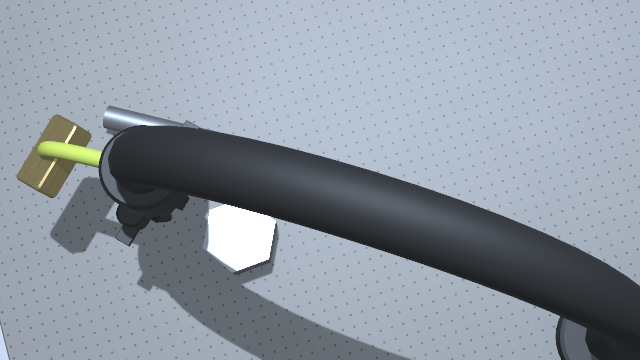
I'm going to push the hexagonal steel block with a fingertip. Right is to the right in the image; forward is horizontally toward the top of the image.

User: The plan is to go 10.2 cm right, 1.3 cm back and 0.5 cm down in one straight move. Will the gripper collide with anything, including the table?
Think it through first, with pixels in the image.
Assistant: Path of the gripper's tip: (175, 198) to (282, 212)
Height above the table: 1.5 cm to 1.0 cm
After 2.8 cm, a finger hits the hexagonal steel block at (212, 213).
Answer: Yes.
